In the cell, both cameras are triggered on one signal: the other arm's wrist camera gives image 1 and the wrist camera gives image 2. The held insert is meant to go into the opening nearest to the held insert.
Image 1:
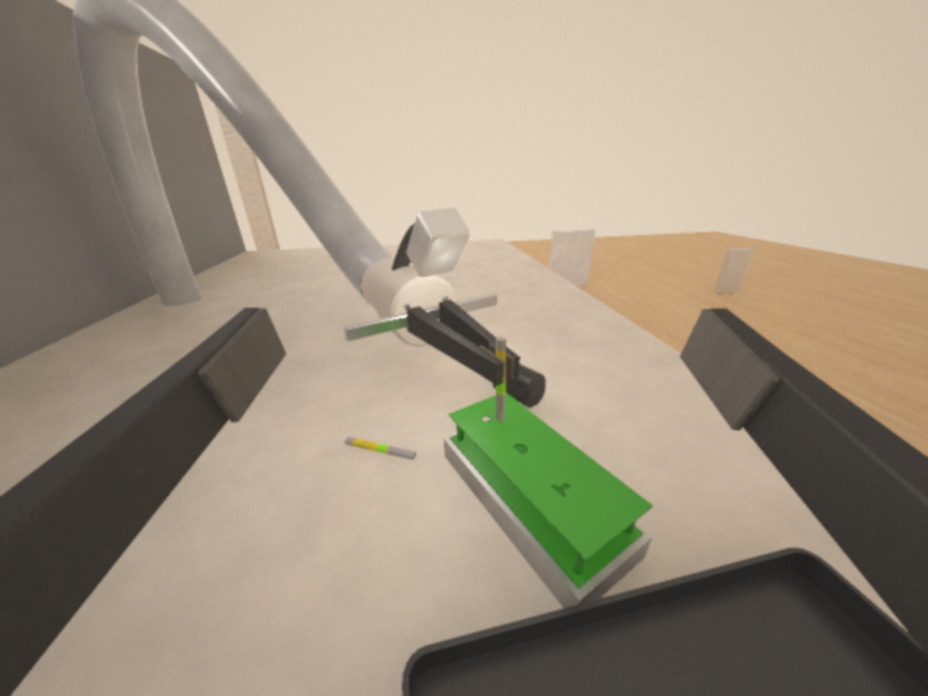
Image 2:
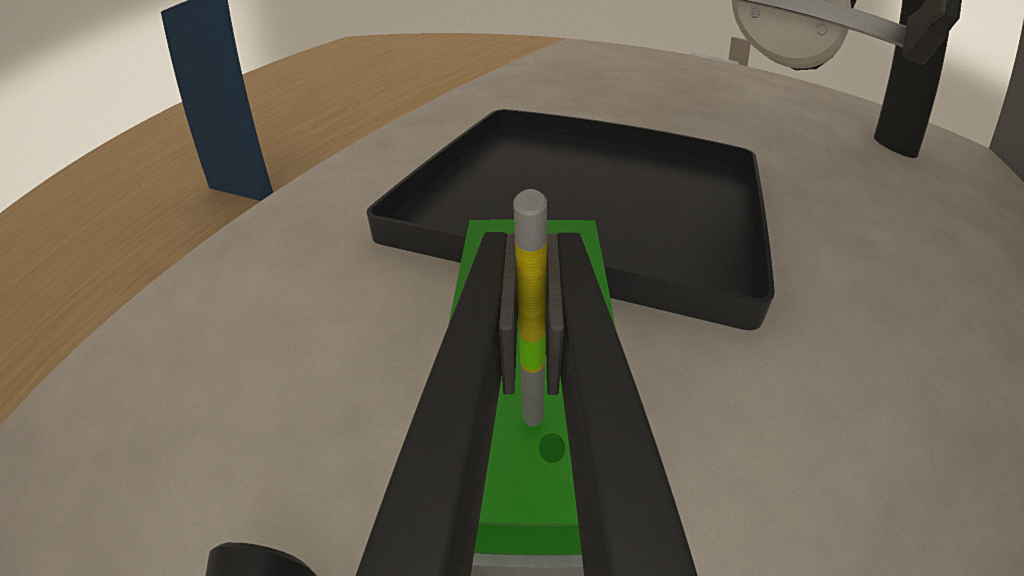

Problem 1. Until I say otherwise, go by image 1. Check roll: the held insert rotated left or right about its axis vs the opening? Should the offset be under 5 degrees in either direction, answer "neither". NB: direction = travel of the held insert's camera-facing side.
neither
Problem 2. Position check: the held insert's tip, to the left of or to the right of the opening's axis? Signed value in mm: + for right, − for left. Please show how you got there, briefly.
Tip at [499, 419], opening at [487, 418]
Gap along the axis ≈ 2.3 mm
Pushed straight in, it lands at [499, 422]
Its miss has a component of 12.6 px right
Scale that way ≈ 1.54 px/mm
Offset = 12.6 / 1.54 = 8.2 mm
So: 8.2
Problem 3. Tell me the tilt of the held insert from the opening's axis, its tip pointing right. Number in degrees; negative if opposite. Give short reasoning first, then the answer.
Tip at [499, 419]
50 mm back along its center line: [501, 349]
If it were straight, that would be at [502, 351]
The difference has a component of 1.4 px left
At about 1.73 px/mm, that's 1.4 / 1.73 = 0.8 mm
Its back end leans asin(0.8 / 50) = 1° that way, so its tip points right
So: 1
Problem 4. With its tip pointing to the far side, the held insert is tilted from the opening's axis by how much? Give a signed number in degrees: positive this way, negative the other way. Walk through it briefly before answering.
Tip at [499, 419]
50 mm back along its center line: [501, 349]
If it were straight, that would be at [502, 351]
The difference has a component of 1.8 px to the far side
At about 0.79 px/mm, that's 1.8 / 0.79 = 2.3 mm
Its back end leans asin(2.3 / 50) = 3° that way, so its tip points to the near side
So: -3
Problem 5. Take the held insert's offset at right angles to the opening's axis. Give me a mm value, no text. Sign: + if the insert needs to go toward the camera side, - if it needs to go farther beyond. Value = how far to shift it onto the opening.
-3.4
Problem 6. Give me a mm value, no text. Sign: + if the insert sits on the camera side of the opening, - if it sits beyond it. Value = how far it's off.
3.4
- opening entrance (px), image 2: [552, 447]
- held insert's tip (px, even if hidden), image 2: [533, 414]
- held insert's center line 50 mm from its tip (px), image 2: [530, 239]
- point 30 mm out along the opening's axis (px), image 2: [559, 361]
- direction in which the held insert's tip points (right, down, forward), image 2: [0.04, 0.74, 0.67]
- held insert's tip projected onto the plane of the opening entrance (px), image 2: [532, 420]
